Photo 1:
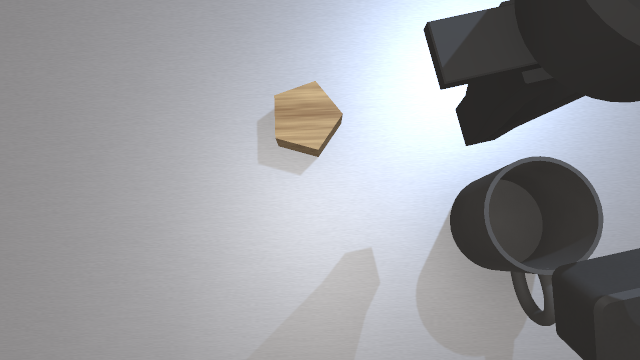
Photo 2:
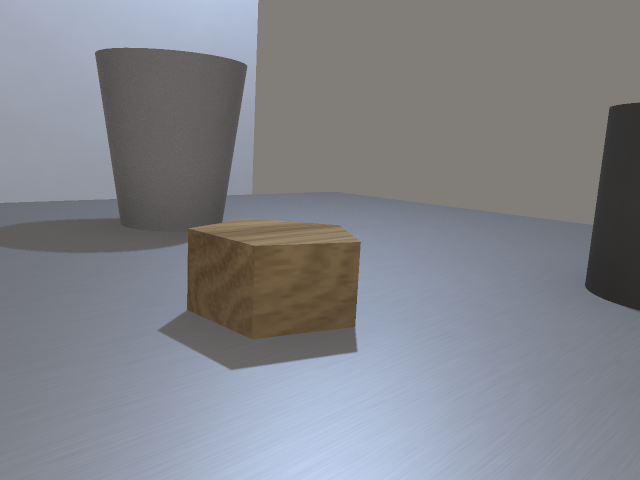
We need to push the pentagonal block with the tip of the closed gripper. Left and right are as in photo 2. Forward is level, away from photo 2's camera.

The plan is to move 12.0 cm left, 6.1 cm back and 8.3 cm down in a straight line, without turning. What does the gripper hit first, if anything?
Nothing
